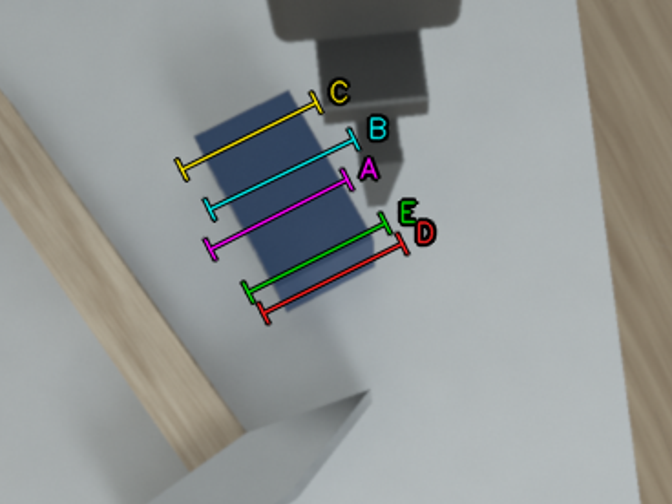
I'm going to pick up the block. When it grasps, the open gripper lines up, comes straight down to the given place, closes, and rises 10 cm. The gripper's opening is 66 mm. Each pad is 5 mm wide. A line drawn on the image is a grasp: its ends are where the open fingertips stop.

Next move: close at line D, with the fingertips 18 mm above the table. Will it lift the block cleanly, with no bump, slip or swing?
No
